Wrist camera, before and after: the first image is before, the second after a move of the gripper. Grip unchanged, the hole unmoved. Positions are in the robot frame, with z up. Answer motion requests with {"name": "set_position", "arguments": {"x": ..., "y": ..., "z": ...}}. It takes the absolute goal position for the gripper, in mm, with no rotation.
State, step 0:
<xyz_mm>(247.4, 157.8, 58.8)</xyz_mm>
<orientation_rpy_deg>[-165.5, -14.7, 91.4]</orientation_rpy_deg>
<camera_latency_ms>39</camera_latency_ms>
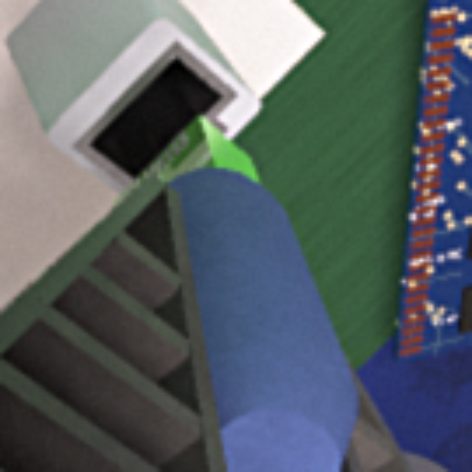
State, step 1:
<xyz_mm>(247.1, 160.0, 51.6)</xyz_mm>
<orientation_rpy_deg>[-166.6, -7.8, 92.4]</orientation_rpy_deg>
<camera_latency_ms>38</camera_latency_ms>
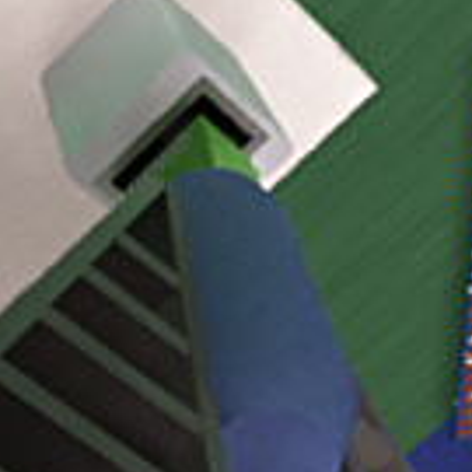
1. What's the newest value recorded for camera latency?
38 ms
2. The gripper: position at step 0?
(247.4, 157.8, 58.8)
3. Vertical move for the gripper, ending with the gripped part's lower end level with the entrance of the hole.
{"name": "set_position", "arguments": {"x": 247.1, "y": 160.0, "z": 49.2}}
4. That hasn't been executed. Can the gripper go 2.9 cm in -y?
{"name": "set_position", "arguments": {"x": 247.1, "y": 131.0, "z": 51.6}}
